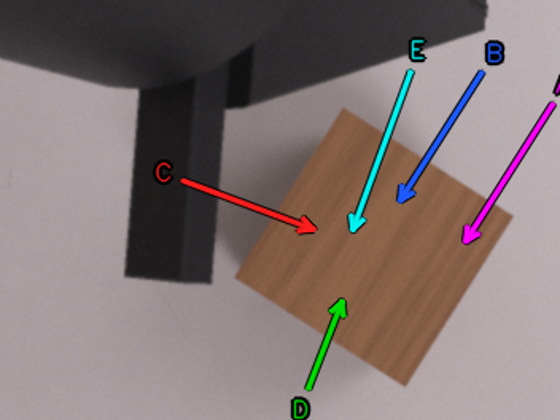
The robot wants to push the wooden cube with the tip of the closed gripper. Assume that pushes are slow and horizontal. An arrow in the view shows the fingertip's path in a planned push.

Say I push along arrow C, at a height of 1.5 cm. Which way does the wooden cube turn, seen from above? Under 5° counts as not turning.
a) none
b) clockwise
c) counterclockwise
a
